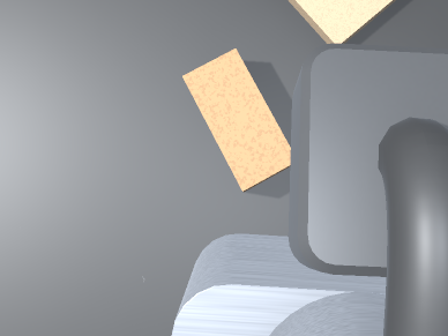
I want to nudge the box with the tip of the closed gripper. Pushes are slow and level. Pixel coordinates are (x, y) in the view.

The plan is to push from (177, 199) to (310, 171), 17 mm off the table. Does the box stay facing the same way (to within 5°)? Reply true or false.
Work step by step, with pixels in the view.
In the view, it goes mostly right.
The center of mass is at (239, 121).
The push's line passes below the center of mass.
Pushing right, below the center of mass, turns it counterclockwise.
Answer: false
